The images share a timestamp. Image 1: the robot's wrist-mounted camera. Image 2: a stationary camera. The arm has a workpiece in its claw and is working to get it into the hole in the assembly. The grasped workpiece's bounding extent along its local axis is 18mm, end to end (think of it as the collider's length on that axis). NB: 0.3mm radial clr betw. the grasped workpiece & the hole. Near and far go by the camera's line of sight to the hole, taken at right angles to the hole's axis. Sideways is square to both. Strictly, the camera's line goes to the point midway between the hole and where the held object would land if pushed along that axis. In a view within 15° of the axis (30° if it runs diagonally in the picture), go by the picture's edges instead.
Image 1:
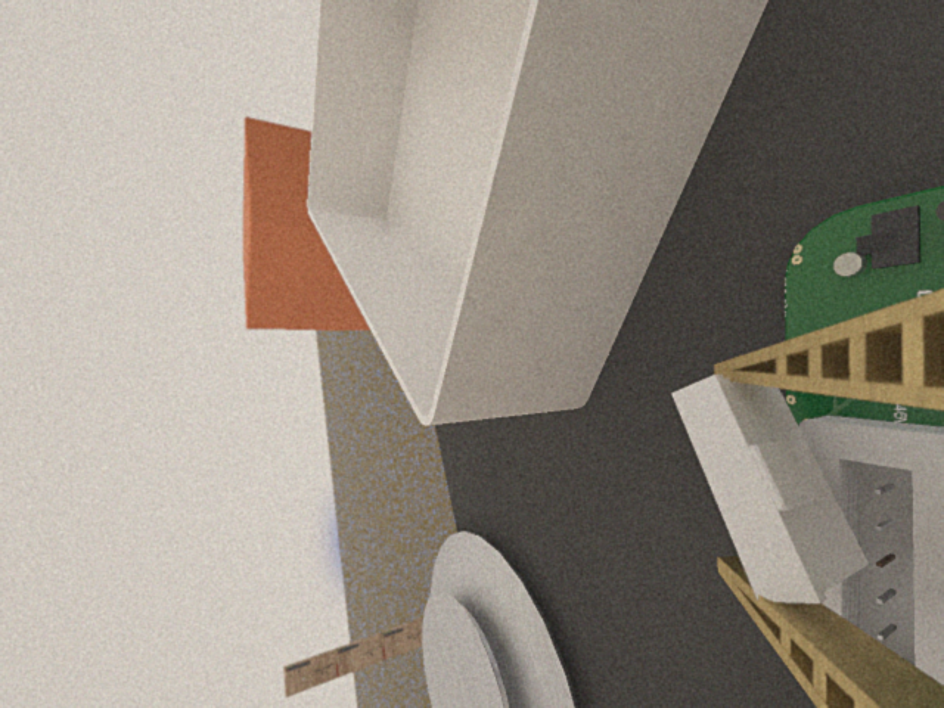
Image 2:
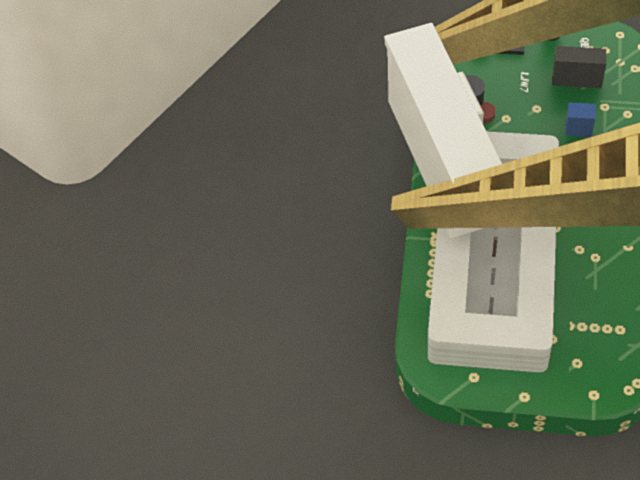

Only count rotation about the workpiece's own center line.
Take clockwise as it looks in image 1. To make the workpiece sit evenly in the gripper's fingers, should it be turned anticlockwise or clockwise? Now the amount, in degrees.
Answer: Clockwise, 24.7°
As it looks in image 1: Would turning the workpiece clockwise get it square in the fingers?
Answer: Yes
